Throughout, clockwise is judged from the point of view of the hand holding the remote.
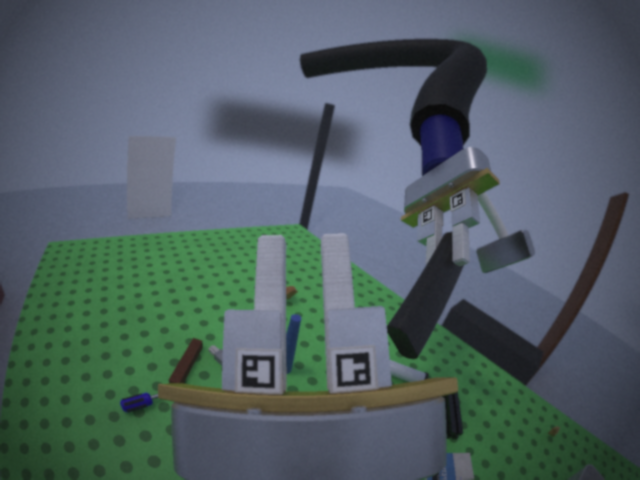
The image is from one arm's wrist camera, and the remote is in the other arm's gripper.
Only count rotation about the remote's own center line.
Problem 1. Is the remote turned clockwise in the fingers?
No
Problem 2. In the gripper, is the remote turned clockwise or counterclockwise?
Counterclockwise
